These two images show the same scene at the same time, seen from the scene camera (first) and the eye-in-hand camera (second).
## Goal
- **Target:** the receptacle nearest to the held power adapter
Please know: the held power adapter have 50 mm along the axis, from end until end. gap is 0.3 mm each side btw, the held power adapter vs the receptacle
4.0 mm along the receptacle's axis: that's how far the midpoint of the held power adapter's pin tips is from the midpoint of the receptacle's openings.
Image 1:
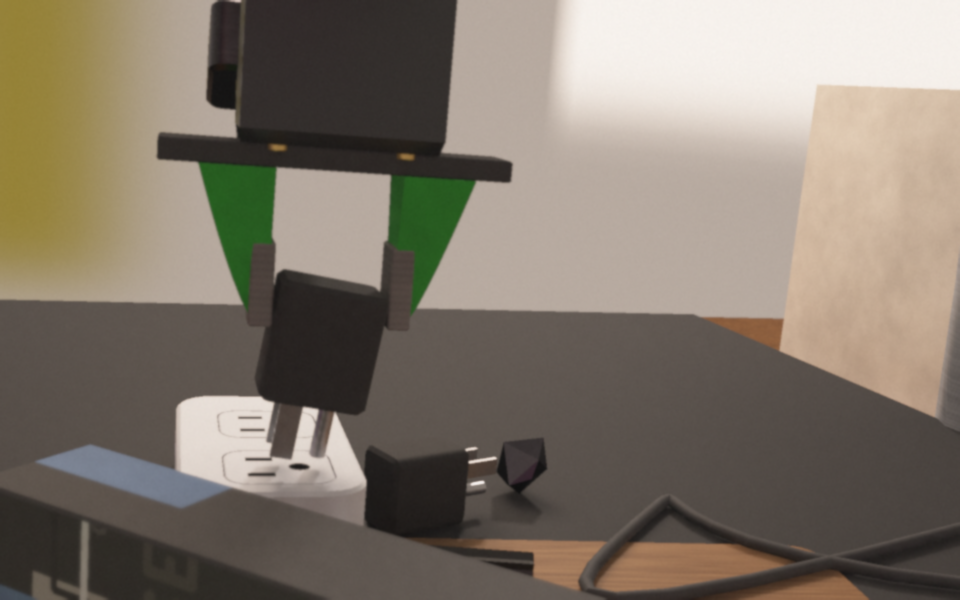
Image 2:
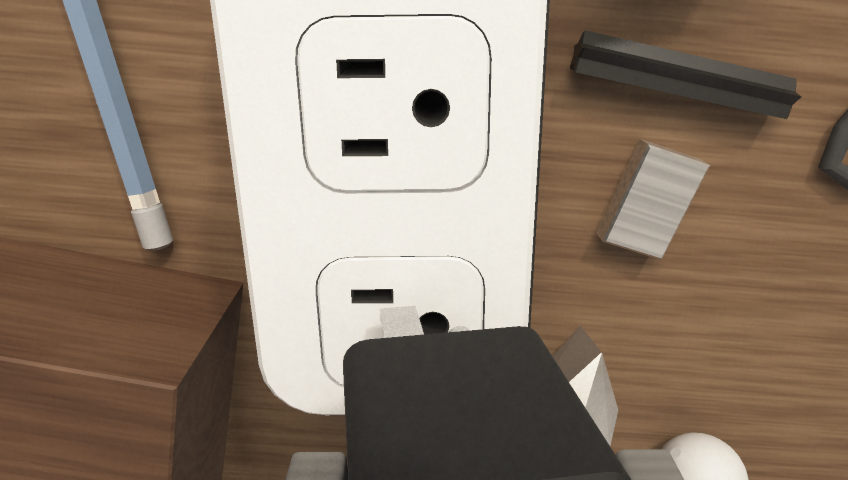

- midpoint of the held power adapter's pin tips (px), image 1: (296, 453)
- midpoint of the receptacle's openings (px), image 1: (278, 466)
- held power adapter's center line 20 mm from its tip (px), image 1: (310, 386)
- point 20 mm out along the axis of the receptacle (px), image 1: (282, 398)
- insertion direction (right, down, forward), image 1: [-0.09, 0.98, 0.18]
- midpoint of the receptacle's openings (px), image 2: (401, 326)
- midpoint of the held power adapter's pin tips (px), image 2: (426, 338)
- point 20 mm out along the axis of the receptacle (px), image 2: (396, 391)
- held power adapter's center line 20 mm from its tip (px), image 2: (447, 406)
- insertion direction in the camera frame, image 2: [0.01, -0.37, 0.93]
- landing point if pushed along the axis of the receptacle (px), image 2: (426, 327)
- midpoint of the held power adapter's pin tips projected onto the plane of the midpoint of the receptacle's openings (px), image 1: (295, 466)
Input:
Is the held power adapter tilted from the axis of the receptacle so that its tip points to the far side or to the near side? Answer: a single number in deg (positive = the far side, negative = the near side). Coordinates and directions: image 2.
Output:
+1
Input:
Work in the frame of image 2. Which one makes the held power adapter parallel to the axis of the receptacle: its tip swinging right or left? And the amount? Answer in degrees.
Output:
9° right
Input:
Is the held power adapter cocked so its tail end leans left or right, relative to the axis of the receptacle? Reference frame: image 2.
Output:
right
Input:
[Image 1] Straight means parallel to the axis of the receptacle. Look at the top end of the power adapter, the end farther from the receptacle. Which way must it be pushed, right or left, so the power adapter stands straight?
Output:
Left
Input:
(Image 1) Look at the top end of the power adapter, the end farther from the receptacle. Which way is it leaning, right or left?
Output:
Right
